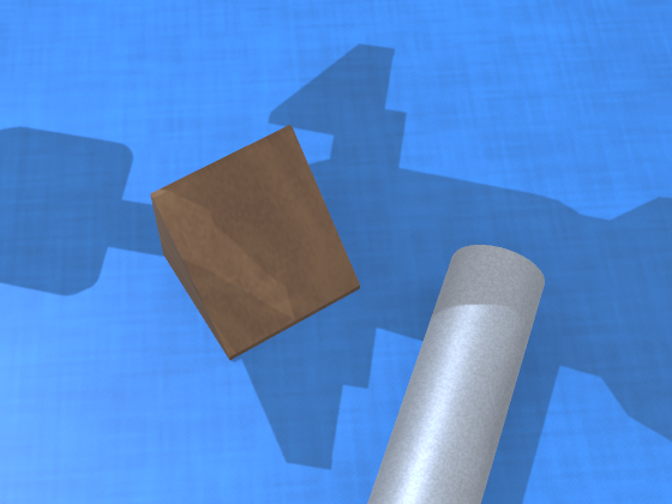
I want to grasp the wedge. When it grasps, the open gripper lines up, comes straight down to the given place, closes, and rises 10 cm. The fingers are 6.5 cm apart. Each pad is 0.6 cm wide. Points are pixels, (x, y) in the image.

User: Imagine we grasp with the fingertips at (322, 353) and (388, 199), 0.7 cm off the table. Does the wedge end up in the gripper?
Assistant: No.
